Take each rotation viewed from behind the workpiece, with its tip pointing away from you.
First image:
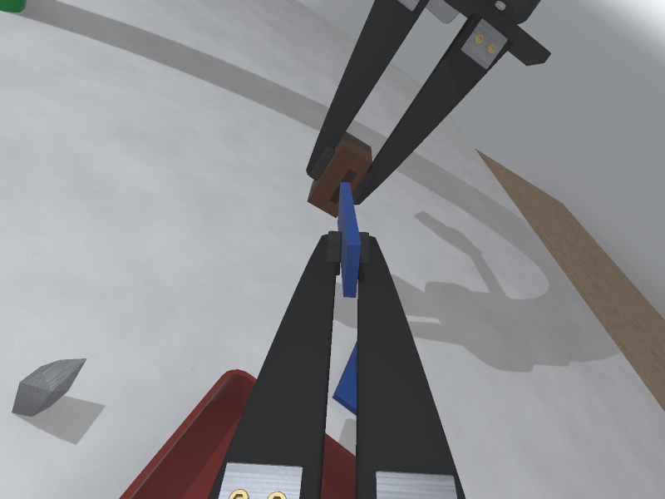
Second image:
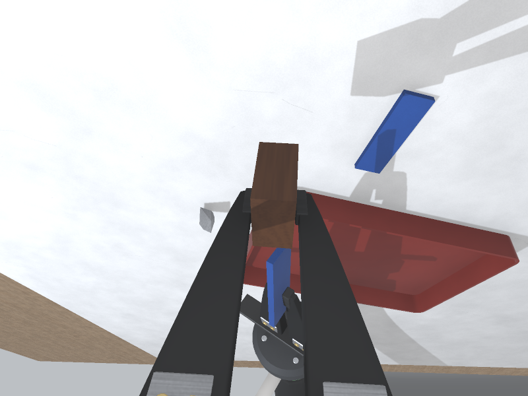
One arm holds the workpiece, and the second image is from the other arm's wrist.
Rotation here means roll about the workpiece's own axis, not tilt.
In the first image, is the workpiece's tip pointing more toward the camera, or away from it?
Away
